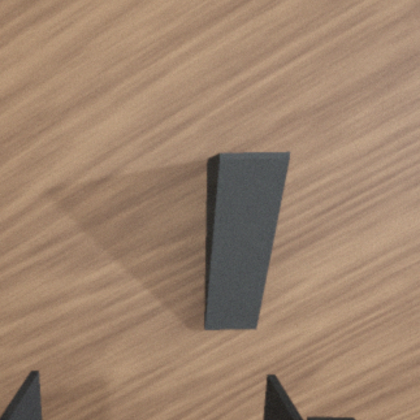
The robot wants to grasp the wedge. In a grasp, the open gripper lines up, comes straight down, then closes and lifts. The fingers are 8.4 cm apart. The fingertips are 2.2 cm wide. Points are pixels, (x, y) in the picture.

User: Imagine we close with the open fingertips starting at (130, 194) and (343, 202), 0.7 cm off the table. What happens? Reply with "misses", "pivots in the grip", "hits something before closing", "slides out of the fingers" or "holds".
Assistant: holds
